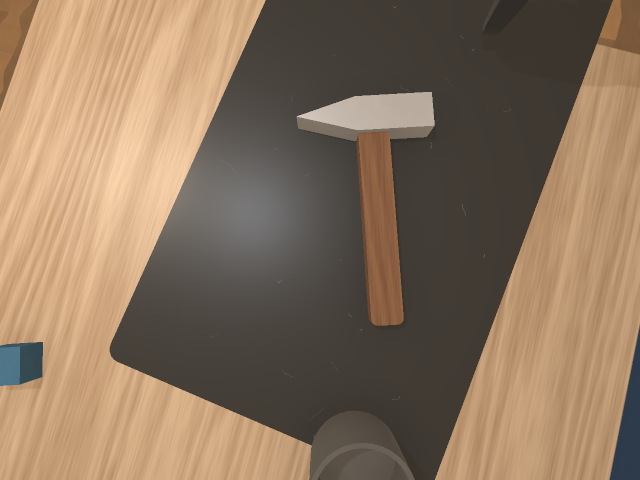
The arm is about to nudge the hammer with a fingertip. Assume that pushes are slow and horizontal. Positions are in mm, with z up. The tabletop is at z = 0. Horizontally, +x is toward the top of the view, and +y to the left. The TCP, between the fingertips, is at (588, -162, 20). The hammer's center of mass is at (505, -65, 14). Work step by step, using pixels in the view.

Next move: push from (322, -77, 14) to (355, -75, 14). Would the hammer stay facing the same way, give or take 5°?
Center of mass: (376, 127)
Path: (393, 344) to (390, 303)
Looking along the push, its line passes 1 mm right of the center of mass.
That leaves almost no lever to turn it.
Answer: Yes
